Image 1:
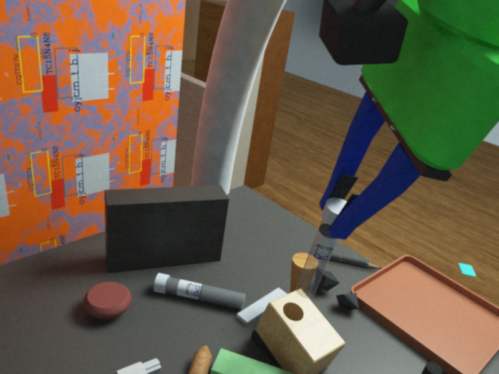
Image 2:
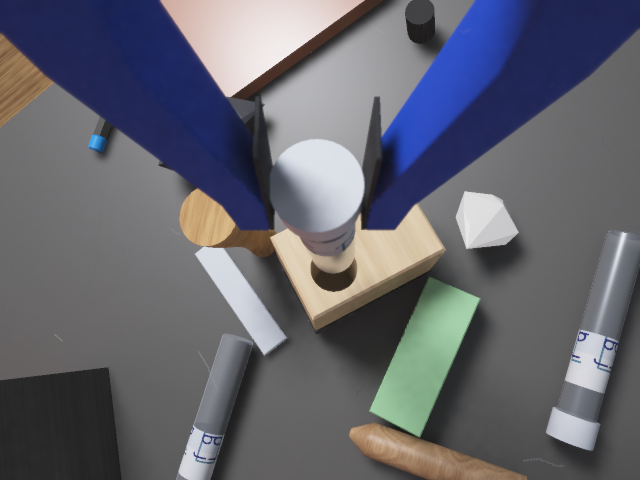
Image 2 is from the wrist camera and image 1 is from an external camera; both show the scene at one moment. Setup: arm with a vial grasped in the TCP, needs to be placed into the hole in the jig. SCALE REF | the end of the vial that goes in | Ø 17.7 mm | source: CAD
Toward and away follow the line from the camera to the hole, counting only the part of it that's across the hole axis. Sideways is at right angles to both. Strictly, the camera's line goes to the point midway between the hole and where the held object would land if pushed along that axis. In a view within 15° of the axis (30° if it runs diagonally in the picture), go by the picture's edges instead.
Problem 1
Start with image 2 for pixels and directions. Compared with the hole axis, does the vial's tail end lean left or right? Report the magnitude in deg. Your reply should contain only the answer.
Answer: Left, 2.2°
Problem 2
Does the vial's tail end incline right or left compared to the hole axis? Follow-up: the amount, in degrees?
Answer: Left, 2.2°
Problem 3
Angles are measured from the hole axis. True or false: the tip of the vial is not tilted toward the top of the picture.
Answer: False
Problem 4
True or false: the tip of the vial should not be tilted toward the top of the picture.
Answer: True
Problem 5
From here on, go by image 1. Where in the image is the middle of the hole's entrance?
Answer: (293, 311)
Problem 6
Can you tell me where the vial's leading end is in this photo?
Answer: (305, 291)
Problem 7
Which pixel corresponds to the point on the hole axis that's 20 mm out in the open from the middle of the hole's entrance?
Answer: (300, 299)
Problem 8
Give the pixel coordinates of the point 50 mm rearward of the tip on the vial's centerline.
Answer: (320, 253)
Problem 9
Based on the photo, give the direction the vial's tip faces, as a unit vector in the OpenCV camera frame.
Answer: [-0.17, 0.78, 0.60]
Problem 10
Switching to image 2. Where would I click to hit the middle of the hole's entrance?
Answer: (333, 268)
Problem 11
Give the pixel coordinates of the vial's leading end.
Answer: (333, 251)
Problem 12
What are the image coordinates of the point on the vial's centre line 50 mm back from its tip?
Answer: (327, 228)
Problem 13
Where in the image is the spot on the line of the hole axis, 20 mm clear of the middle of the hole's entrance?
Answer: (334, 258)
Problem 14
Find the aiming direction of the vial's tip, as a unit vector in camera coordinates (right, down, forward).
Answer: [0.06, 0.17, 0.98]
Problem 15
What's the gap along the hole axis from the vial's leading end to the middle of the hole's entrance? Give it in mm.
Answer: 32 mm
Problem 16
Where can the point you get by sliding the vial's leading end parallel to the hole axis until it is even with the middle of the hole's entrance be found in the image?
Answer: (333, 268)
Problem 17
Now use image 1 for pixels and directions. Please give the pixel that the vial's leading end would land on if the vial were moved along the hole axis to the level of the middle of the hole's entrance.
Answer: (293, 311)
